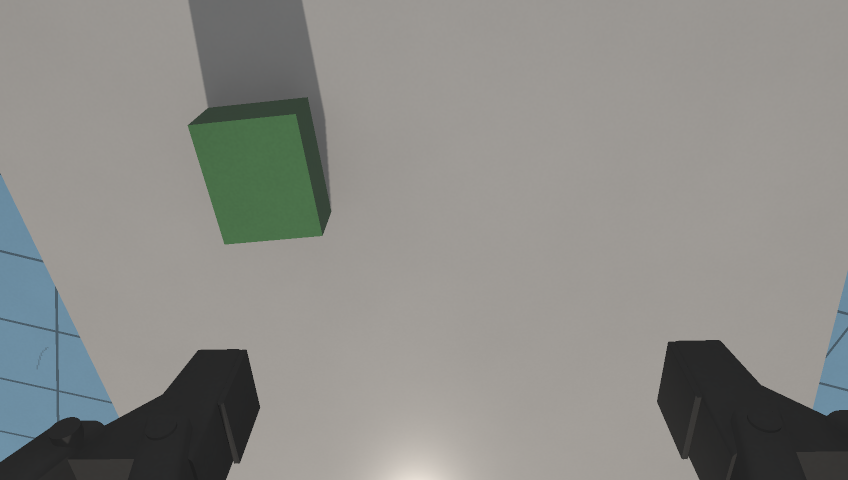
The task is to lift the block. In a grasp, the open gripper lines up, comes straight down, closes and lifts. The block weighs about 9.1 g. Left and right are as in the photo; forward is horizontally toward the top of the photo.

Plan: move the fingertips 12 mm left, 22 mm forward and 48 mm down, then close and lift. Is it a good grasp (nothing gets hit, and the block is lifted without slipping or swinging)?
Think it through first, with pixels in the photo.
Open fingertips: (245, 174) and (563, 164)
Their height above the table: 6 mm
Way in: a finger hits the block at (241, 213).
Answer: No.
